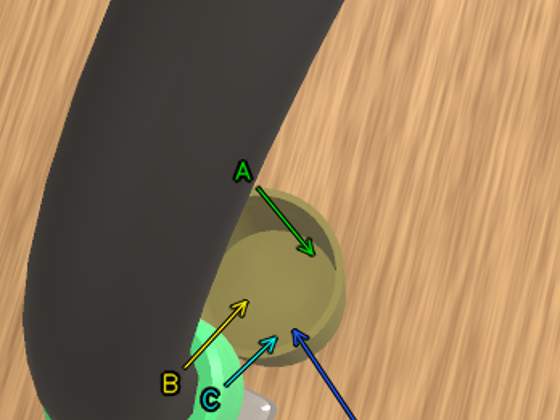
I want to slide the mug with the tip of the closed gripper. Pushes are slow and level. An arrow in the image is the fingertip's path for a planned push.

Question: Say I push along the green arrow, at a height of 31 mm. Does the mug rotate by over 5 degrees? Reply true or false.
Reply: true
